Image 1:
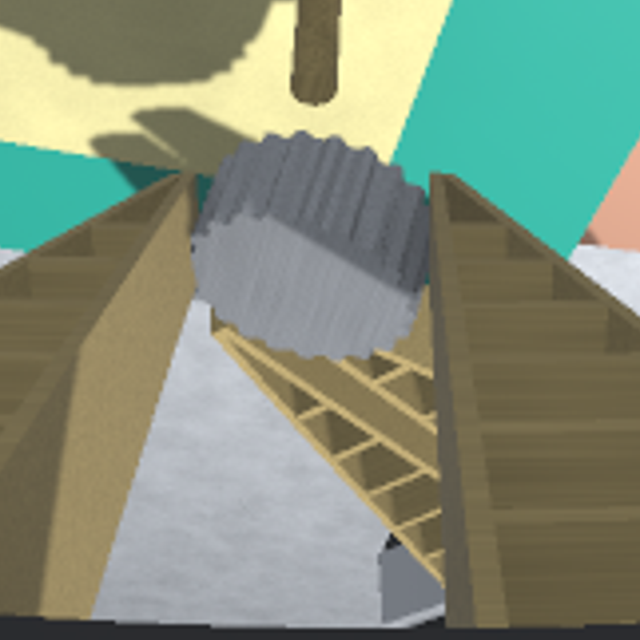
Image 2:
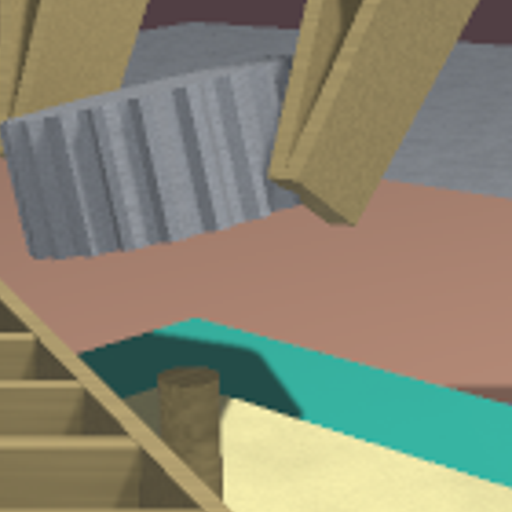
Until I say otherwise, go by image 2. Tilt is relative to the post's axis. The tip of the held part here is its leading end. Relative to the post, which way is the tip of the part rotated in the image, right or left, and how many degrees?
Right, 10 degrees

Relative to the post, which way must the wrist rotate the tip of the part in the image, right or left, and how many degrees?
Left, 10 degrees

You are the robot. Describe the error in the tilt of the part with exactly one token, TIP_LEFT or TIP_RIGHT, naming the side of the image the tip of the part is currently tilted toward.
TIP_RIGHT

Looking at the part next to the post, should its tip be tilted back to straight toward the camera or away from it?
Its tip should be tilted back away from the camera.

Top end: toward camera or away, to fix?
toward

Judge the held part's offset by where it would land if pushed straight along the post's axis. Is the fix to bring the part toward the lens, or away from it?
Away from the lens, 5.7 mm.

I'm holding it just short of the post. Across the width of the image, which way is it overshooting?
To the left.

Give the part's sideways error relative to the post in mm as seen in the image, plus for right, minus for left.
-0.8 mm
